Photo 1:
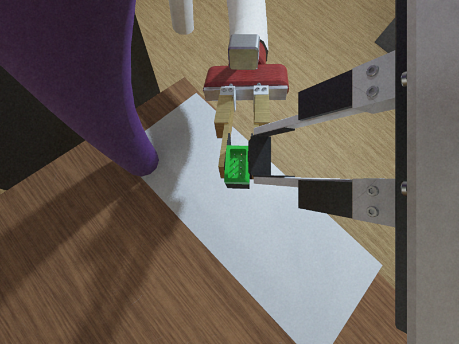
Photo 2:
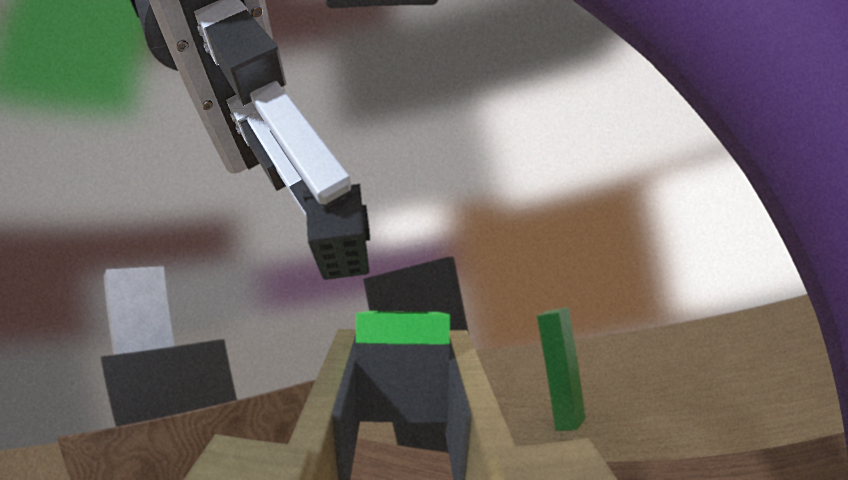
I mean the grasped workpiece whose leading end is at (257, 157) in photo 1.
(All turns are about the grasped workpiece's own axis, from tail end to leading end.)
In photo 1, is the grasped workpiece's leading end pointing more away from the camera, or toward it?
Away
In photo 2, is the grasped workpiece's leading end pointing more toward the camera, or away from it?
Toward
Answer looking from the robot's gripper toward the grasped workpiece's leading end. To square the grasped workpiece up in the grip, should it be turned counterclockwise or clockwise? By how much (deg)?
0°
